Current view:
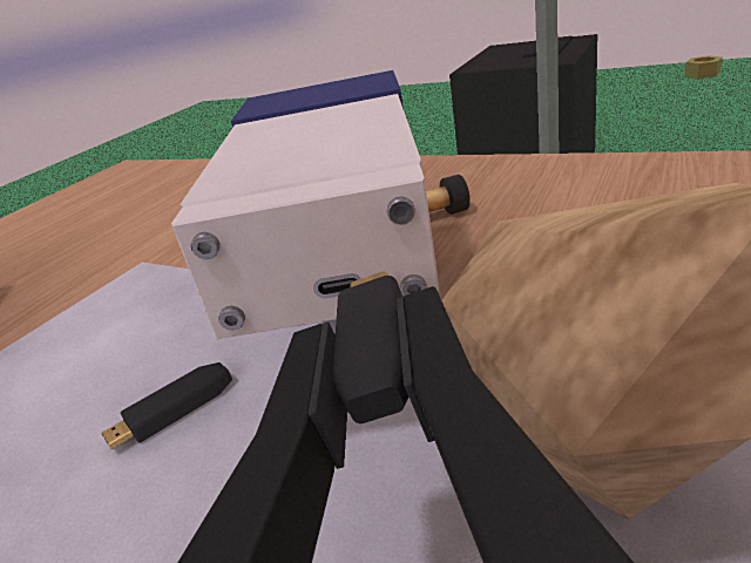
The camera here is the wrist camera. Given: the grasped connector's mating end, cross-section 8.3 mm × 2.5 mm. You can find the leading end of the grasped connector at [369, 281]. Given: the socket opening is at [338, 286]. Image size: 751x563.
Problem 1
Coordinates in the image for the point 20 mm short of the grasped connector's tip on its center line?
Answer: [372, 332]

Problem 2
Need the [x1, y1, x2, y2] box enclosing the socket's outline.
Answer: [317, 277, 358, 294]

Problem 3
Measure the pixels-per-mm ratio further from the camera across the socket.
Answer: 4.1

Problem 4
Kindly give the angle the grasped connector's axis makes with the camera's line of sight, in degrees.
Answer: 26

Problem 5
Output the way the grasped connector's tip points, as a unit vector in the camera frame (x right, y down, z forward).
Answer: [-0.02, -0.45, 0.90]

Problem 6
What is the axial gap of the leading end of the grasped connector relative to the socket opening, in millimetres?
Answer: 6.0

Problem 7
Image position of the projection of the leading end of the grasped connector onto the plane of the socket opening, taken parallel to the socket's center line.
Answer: [368, 267]

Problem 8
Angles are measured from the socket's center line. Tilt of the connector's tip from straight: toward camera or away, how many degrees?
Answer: Away, 4°

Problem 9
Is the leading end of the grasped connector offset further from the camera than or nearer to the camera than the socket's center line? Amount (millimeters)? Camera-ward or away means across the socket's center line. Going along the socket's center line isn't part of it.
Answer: 4.5 mm nearer

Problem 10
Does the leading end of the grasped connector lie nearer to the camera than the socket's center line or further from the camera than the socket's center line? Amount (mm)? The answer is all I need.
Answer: 4.5 mm nearer

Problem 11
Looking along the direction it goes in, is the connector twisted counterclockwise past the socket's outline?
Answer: Yes.

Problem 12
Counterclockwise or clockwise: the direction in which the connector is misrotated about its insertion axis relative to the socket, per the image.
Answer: counterclockwise

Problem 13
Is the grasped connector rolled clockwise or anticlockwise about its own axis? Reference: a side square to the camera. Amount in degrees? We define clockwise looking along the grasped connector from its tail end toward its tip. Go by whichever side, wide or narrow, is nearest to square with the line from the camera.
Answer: 18° anticlockwise

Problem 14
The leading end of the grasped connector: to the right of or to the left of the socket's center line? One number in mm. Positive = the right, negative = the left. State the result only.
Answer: +6.6
